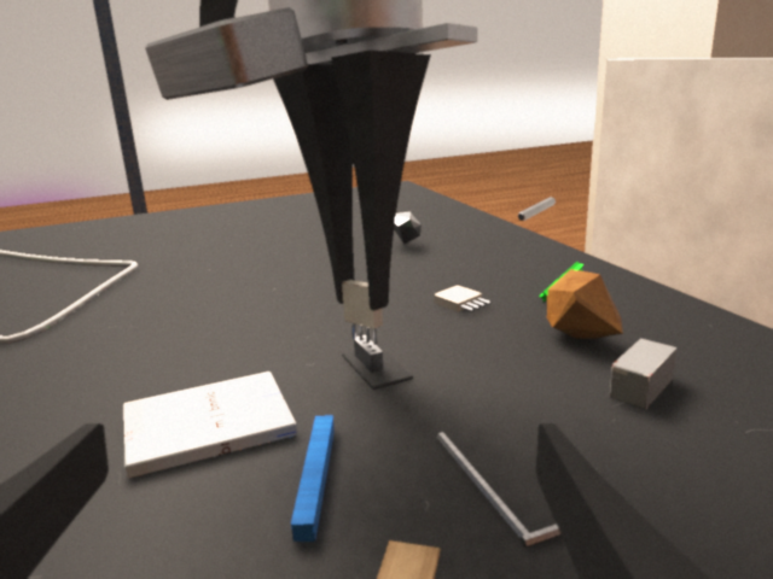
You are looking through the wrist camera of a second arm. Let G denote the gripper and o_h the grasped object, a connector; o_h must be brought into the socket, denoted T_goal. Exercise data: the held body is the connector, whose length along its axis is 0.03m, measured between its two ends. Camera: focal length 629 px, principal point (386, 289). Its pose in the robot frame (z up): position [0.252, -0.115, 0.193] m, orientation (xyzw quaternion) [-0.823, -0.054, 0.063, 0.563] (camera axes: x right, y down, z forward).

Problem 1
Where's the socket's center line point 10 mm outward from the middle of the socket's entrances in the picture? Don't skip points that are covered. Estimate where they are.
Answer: (366, 326)
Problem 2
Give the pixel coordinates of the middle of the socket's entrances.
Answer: (367, 344)
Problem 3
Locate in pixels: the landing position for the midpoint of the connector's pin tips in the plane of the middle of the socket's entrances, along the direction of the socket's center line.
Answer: (365, 345)
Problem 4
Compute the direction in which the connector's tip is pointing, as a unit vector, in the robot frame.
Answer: [0.03, -0.12, -0.99]
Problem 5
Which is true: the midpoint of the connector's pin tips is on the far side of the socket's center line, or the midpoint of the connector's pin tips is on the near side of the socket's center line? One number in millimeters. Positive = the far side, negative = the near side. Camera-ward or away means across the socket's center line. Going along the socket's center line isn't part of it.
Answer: -0.5
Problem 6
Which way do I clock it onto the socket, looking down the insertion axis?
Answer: Clockwise
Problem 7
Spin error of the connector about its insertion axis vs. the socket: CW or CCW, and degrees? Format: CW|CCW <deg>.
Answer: CCW 21
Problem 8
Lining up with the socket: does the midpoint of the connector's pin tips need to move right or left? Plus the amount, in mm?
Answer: Right, 1.4 mm
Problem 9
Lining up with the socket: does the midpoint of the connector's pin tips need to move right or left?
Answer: Right
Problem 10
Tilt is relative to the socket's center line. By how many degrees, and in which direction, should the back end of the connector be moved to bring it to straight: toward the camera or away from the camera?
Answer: 7°, toward the camera
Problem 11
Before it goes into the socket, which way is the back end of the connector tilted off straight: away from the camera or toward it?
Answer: The back end is tilted 7° away from the camera.
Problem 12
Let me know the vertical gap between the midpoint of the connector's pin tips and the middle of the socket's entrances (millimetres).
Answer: 2.1 mm
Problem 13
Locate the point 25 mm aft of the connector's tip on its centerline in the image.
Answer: (361, 293)
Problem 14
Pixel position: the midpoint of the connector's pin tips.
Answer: (364, 341)
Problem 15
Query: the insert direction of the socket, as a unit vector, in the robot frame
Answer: [0.00, 0.00, -1.00]
